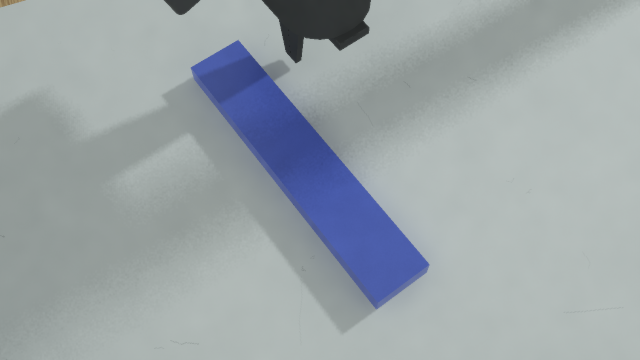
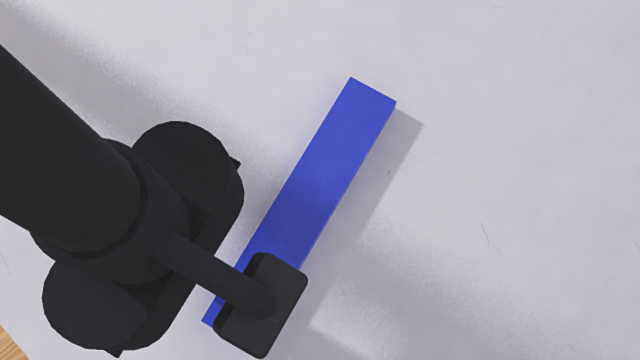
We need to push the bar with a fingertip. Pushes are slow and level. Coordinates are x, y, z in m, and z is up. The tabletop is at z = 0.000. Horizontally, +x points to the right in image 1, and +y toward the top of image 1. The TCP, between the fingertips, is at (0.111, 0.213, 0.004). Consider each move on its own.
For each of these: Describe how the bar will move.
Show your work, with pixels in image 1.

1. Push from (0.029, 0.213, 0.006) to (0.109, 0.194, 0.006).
Center of mass: (301, 164)
Path: (168, 55) to (290, 79)
Looking along the push, its line passes 0.058 m left of the center of mass.
Pushing on the left turns it clockwise.
Answer: It slides, and turns clockwise by about 20° (seen from above).

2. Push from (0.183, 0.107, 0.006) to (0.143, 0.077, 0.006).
Center of mass: (301, 164)
Path: (415, 202) to (347, 251)
Looking along the push, its line passes 0.060 m left of the center of mass.
Pushing on the left turns it clockwise.
Answer: It slides, and turns clockwise by about 15° (seen from above).

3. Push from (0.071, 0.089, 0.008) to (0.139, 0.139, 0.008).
Center of mass: (301, 164)
Path: (220, 230) to (338, 153)
Looking along the push, its line passes 0.008 m right of the center of mass.
Pushing on the right turns it counterclockwise.
Answer: It slides, and turns counterclockwise by about 15° (seen from above).

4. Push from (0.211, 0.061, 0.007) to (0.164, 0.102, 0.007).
Center of mass: (301, 164)
Path: (469, 278) to (381, 210)
Looking along the push, its line passes 0.007 m right of the center of mass.
The fingertip meets that side 78° from head-on, so it slides along it, and the force ends up near the center of mass.
Answer: It slides along with almost no turn.

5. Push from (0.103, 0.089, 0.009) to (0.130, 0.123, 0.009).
Center of mass: (301, 164)
Path: (277, 230) to (323, 177)
Looking along the push, its line passes 0.016 m right of the center of mass.
Pushing on the right turns it counterclockwise.
Answer: It slides, and turns counterclockwise by about 10° (seen from above).

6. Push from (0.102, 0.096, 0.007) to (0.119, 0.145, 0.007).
Center of mass: (301, 164)
Path: (274, 220) to (304, 145)
Looking along the push, its line passes 0.002 m left of the center of mass.
That leaves almost no lever to turn it.
Answer: It slides along with almost no turn.

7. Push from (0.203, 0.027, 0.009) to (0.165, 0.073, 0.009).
Center of mass: (301, 164)
Path: (461, 337) to (387, 256)
The line of the push goes through the center of mass.
That leaves almost no lever to turn it.
Answer: It slides along with almost no turn.
